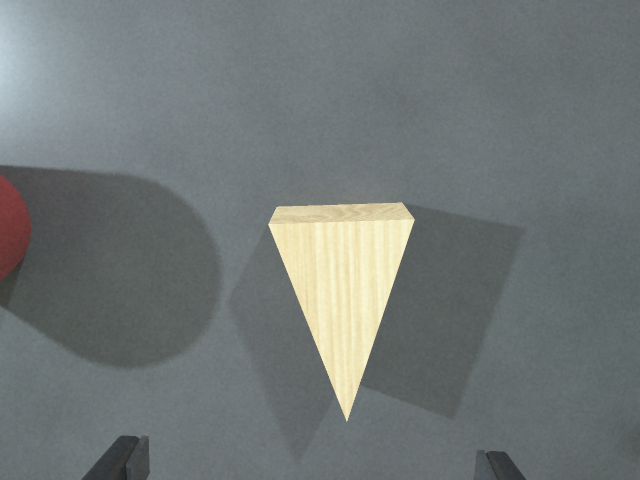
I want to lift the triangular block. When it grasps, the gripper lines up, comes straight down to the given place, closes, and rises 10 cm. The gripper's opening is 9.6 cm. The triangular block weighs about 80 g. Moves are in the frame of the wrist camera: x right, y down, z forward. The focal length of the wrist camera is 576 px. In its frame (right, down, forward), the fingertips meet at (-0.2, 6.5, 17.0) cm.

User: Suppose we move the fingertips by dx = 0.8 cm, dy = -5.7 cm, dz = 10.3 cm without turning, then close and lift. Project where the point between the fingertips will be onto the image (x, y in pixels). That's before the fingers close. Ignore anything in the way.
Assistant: (331, 257)

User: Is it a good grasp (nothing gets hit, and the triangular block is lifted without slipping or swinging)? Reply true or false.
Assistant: true
